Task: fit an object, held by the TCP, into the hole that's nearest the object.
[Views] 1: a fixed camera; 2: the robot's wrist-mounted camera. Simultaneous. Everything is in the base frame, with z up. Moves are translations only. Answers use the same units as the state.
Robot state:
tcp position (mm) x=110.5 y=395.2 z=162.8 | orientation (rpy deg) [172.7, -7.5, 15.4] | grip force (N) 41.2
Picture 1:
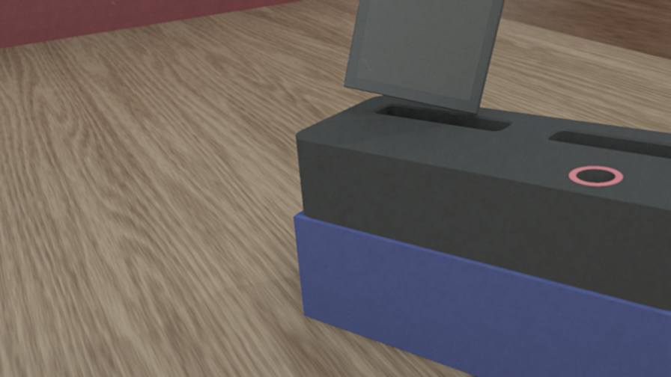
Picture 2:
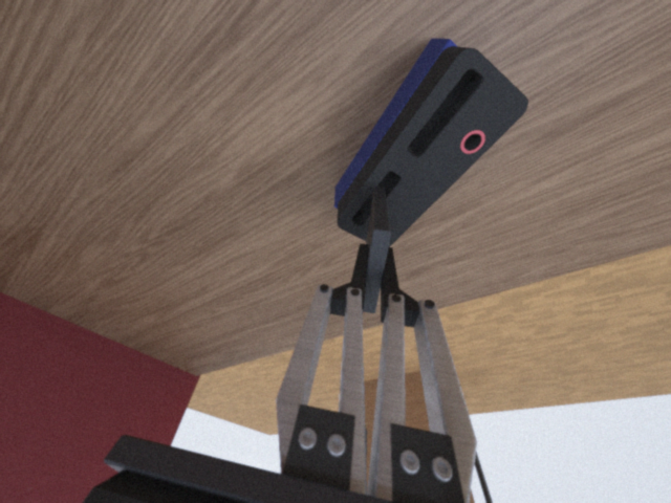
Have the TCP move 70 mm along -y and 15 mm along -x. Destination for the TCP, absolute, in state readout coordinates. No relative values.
x=95.5 y=325.2 z=162.8

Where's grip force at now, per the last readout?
41.2 N
